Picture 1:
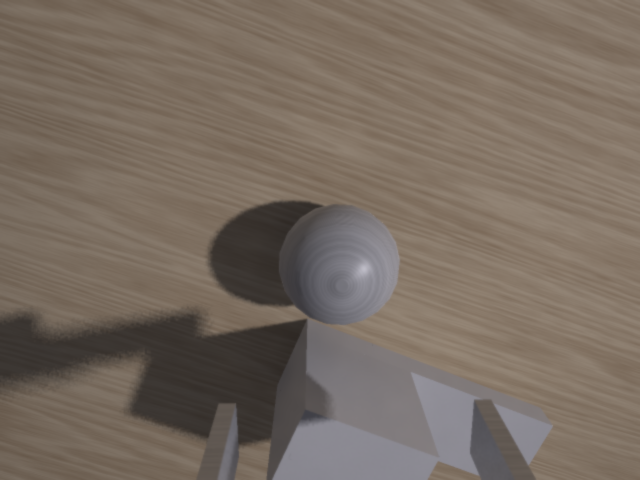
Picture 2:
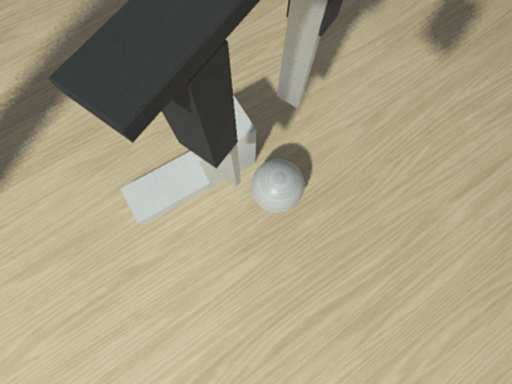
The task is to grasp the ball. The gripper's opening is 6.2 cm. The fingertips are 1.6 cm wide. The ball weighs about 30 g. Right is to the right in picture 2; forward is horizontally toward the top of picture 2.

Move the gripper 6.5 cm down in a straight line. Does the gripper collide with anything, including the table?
No
